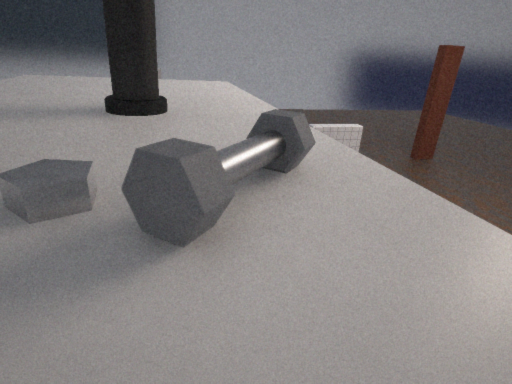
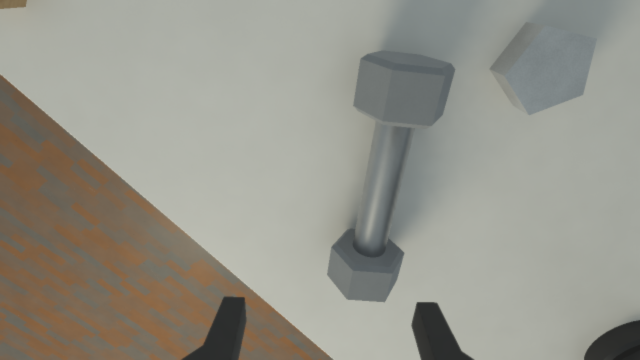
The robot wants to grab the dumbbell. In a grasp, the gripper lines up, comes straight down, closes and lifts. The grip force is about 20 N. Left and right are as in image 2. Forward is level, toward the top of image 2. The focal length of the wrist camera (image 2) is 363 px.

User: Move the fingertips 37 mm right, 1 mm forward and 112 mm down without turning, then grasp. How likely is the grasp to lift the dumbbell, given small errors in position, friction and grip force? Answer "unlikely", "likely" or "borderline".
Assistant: borderline

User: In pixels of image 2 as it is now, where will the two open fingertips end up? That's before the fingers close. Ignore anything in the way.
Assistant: (334, 169) and (430, 173)

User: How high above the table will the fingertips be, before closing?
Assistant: 28 mm

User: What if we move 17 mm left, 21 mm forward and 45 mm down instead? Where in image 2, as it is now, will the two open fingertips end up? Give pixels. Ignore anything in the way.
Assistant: (219, 197) and (357, 202)

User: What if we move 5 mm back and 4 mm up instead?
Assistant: (245, 327) and (414, 331)
